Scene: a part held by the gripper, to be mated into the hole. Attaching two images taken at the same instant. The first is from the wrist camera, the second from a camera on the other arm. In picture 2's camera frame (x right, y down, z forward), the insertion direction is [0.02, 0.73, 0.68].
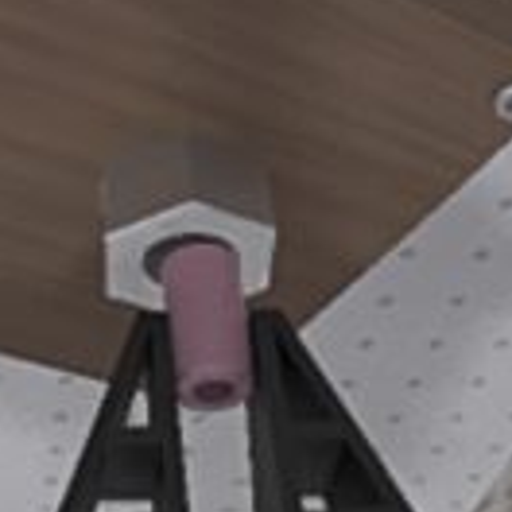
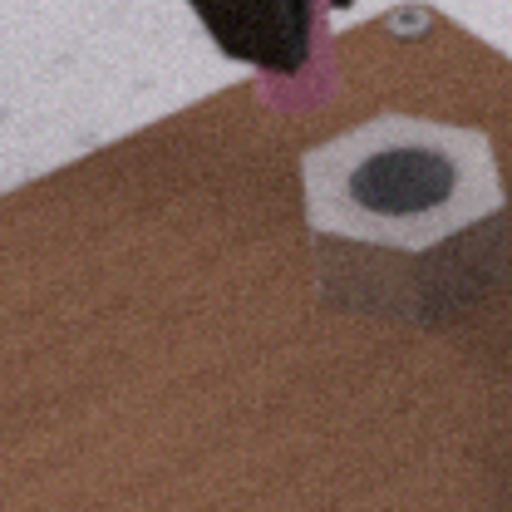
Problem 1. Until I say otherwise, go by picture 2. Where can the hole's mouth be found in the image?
(401, 176)
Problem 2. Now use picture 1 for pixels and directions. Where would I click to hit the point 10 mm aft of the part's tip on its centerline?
(208, 346)
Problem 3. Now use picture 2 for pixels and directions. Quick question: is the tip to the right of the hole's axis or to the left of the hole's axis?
left
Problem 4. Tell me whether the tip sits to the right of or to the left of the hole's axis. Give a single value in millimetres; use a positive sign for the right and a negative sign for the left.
-9
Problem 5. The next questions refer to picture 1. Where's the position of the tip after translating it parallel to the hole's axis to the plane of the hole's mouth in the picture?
(193, 207)
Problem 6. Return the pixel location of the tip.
(199, 268)
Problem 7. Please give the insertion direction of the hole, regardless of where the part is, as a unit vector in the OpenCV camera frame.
[0.00, -0.75, 0.66]
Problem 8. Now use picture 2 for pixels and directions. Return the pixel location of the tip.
(298, 89)
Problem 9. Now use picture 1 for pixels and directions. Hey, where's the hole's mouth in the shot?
(188, 265)
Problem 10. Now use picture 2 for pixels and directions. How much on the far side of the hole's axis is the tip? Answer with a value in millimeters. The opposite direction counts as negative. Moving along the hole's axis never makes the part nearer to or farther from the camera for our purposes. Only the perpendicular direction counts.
5
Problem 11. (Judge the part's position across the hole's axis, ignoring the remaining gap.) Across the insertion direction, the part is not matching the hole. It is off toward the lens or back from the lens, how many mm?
Back from the lens, 5 mm.
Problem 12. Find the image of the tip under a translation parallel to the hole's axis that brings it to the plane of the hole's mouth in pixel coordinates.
(306, 155)
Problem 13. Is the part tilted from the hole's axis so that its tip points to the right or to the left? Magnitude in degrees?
1.5° right
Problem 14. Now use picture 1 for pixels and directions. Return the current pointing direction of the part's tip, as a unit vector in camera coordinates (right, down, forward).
[0.00, -0.73, 0.69]
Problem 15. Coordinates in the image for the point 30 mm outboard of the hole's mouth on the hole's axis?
(209, 499)
